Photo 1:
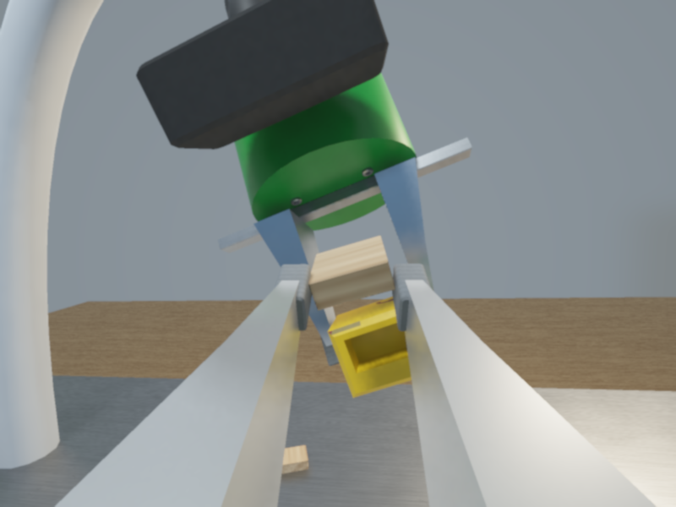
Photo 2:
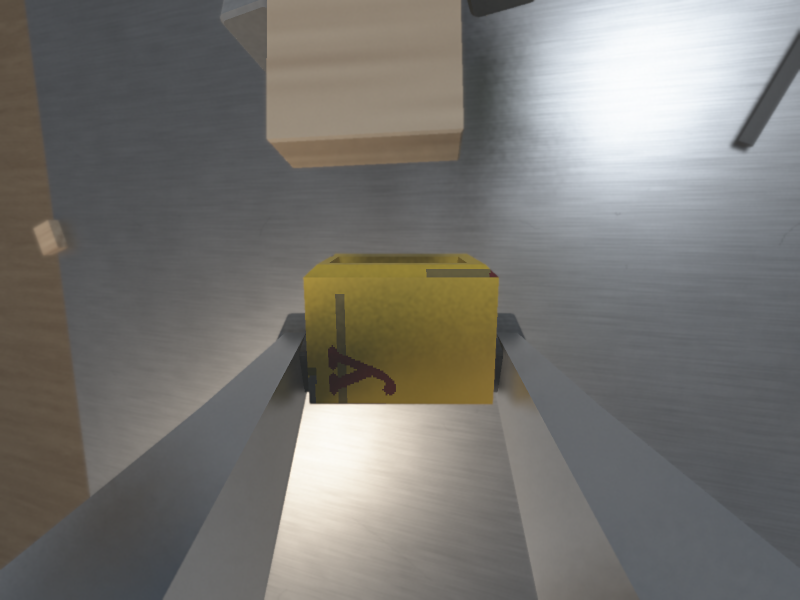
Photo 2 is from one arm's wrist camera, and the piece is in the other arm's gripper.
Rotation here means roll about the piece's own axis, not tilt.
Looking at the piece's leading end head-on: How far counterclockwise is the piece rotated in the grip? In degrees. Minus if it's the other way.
-17
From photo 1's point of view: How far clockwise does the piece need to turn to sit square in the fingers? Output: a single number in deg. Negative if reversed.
17
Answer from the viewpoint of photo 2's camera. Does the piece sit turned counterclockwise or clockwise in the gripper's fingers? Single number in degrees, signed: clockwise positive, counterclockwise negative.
17
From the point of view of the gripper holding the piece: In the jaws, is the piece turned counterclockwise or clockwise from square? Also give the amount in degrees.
17° counterclockwise
